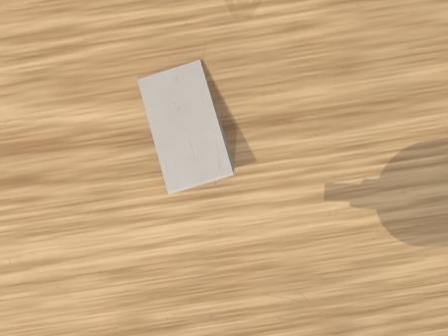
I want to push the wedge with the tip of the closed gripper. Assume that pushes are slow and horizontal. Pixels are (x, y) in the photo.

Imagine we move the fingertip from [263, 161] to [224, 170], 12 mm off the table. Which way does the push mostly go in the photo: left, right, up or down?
left

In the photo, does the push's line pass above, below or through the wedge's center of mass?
Below it

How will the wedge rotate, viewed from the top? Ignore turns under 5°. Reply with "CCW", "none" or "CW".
CW
